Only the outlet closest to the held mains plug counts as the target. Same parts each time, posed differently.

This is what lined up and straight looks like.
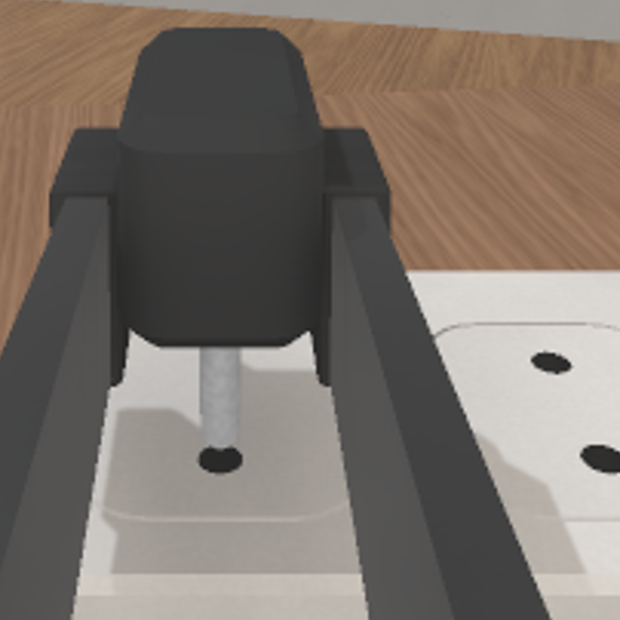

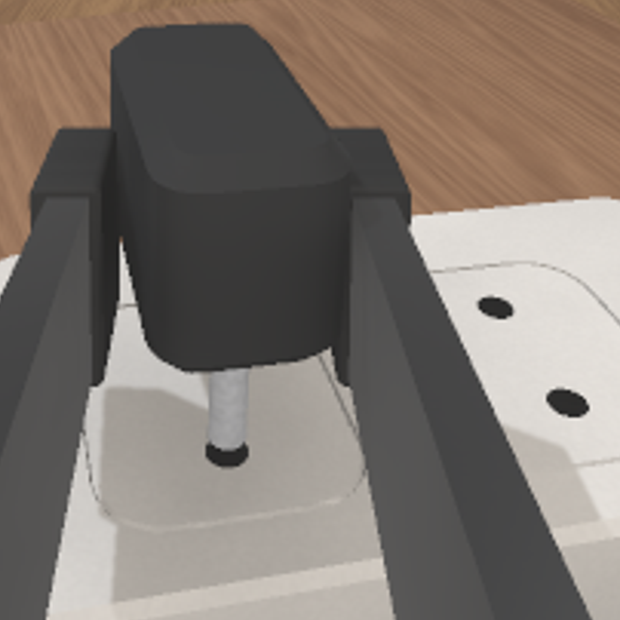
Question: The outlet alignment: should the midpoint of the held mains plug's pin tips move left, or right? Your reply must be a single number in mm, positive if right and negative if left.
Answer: 0
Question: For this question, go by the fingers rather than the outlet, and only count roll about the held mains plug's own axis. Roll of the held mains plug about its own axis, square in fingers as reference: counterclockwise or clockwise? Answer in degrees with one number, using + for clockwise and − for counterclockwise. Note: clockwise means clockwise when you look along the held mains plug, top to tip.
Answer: -12.5
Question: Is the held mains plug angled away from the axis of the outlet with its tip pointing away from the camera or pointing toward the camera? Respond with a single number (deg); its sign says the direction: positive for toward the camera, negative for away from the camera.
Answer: +0.6
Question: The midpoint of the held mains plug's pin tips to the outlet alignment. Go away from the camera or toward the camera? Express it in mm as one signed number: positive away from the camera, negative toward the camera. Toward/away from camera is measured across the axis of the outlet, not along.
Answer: 0
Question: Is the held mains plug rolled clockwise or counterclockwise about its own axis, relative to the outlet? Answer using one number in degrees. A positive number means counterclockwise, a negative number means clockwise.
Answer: 0.0
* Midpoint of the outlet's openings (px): (209,393)

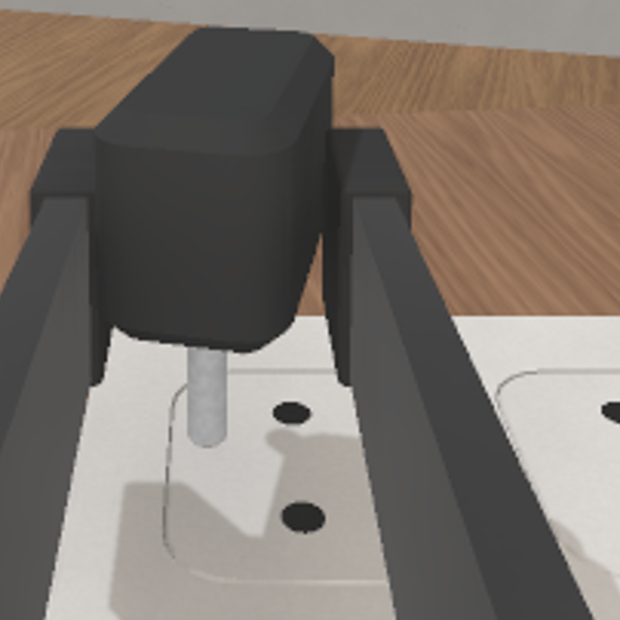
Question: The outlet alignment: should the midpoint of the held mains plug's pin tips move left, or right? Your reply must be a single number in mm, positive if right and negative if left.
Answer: +8
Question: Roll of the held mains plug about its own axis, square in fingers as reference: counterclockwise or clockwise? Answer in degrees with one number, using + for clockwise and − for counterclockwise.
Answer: +13.0
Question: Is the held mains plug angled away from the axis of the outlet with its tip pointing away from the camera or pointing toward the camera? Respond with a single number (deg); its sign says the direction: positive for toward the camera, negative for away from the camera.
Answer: 0.0
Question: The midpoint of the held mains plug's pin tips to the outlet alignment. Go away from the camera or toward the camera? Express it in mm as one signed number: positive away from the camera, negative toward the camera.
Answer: 0
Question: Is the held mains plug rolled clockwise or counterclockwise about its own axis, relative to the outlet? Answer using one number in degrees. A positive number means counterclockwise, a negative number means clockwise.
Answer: -13.0
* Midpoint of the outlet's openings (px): (297,461)

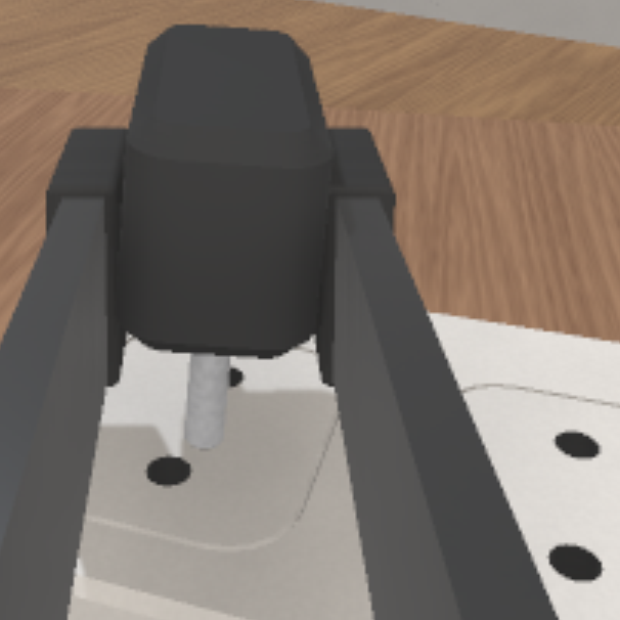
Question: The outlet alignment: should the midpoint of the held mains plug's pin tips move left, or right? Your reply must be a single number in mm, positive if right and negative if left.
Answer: -1
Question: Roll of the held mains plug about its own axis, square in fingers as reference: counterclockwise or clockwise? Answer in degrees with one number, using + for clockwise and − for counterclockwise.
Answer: +0.1
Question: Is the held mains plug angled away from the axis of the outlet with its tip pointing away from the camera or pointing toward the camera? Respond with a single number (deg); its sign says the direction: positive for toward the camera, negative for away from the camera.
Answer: -1.9
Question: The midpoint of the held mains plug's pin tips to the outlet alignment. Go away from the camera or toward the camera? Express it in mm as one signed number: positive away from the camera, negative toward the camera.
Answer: -2
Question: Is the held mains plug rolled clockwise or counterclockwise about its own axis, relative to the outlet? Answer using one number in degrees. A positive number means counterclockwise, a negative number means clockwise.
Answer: +18.7
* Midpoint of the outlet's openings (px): (198,420)

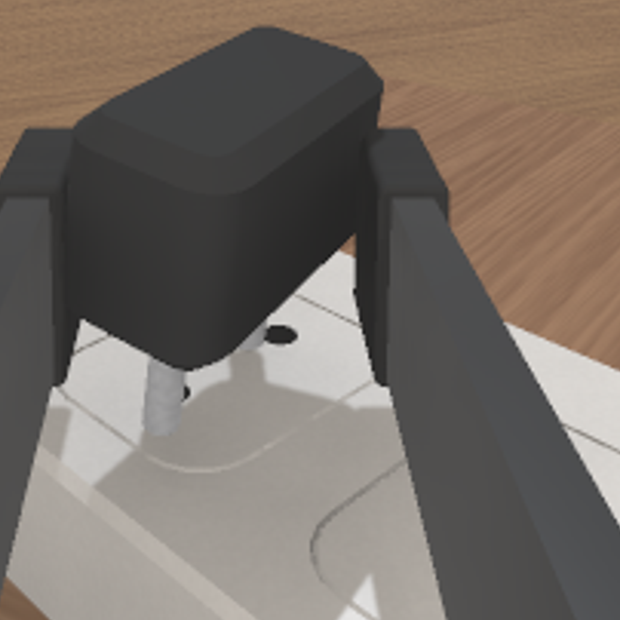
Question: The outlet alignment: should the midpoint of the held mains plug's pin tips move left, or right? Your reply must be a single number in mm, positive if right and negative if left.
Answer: +3
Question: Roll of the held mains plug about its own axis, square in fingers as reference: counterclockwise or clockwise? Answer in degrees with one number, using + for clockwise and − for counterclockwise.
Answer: +32.3
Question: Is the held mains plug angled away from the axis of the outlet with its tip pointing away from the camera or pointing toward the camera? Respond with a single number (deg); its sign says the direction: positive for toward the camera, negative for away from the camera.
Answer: -7.1
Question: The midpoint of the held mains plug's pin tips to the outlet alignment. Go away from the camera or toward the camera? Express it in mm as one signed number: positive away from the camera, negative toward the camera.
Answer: +6
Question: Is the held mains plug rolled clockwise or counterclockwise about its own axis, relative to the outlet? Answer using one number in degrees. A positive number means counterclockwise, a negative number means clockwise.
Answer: +14.6
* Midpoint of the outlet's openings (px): (227,362)

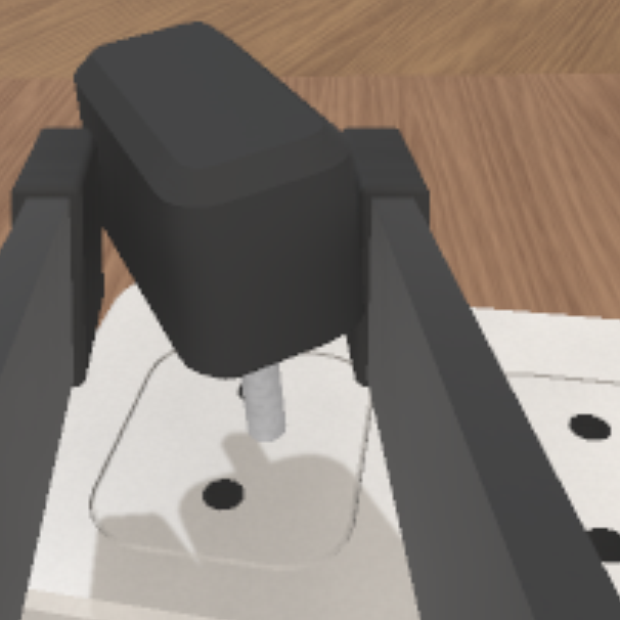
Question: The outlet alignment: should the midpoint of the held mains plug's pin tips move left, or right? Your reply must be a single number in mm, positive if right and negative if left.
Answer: 0
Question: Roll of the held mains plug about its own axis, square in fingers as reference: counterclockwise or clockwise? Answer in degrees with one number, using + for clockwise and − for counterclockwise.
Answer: -22.5
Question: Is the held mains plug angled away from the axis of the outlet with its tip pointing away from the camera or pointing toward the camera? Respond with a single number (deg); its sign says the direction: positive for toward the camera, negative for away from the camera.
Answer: -4.6
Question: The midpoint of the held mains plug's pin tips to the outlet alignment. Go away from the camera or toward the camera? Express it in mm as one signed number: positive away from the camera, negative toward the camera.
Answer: +2
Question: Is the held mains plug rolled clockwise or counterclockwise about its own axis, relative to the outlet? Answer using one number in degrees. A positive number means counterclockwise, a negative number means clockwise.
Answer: +35.5
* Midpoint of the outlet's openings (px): (240,439)

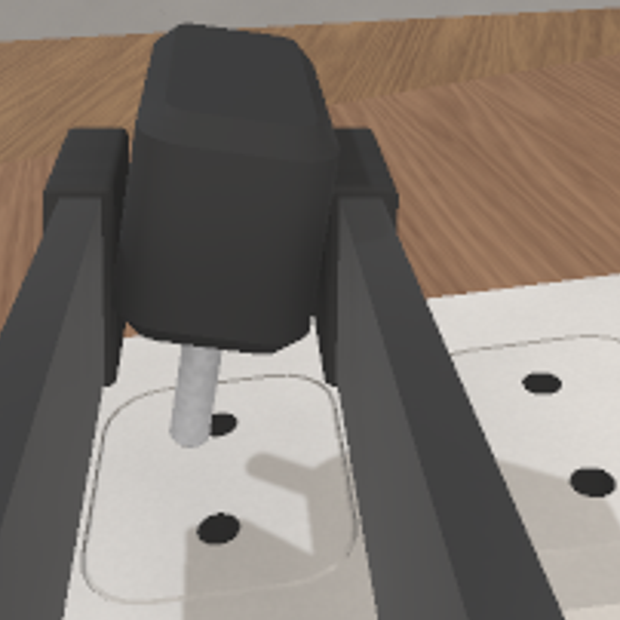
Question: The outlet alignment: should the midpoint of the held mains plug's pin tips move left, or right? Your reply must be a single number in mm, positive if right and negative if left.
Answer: +2
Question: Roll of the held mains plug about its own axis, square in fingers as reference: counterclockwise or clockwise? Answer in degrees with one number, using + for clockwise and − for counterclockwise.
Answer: 0.0
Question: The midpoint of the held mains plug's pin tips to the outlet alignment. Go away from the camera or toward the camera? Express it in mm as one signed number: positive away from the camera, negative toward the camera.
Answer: +1
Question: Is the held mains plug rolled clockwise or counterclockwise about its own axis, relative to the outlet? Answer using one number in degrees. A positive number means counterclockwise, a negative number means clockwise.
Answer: 0.0
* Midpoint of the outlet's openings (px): (218,472)

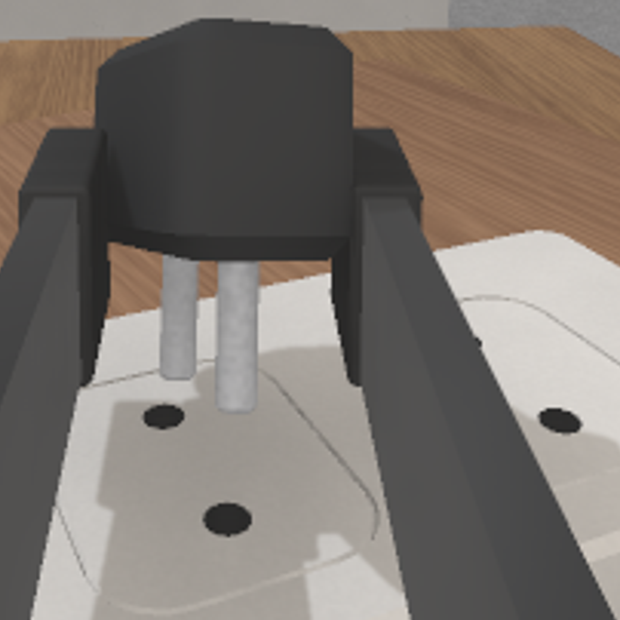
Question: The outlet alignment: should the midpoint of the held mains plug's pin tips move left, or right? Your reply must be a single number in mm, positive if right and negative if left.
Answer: -1
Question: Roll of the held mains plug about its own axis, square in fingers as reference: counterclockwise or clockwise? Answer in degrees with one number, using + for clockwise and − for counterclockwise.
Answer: -20.8
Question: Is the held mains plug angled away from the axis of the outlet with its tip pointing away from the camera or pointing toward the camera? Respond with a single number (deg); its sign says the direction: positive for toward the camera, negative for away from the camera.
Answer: +21.7
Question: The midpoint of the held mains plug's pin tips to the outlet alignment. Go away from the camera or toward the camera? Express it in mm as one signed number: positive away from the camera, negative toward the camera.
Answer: -3
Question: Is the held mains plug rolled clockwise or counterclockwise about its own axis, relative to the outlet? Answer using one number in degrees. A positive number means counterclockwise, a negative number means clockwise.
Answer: -2.3
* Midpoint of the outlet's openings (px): (193,464)
